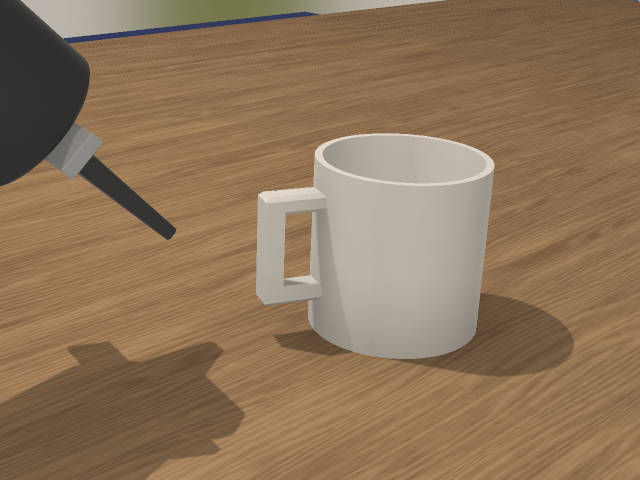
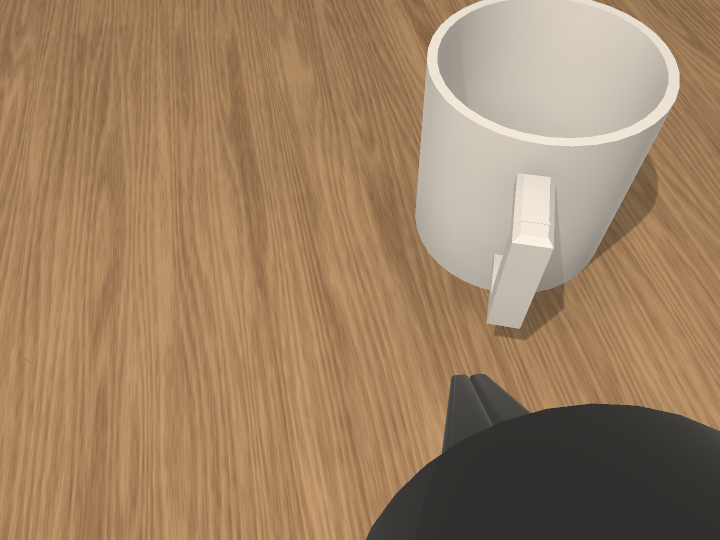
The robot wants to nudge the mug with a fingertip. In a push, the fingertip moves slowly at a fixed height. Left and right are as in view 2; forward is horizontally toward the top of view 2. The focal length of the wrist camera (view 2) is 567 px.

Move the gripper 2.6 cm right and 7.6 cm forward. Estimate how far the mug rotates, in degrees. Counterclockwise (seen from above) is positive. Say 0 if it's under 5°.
0
